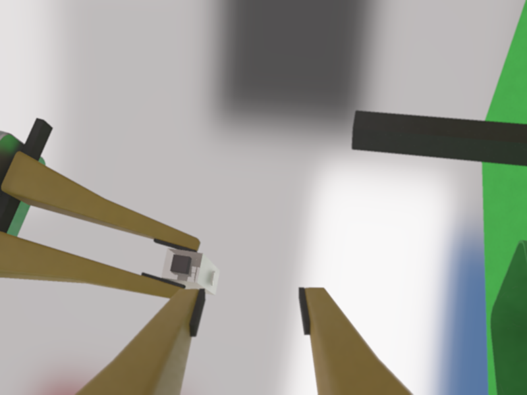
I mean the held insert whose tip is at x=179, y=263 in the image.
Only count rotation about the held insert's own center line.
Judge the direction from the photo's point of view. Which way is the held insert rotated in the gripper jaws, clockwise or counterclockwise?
counterclockwise
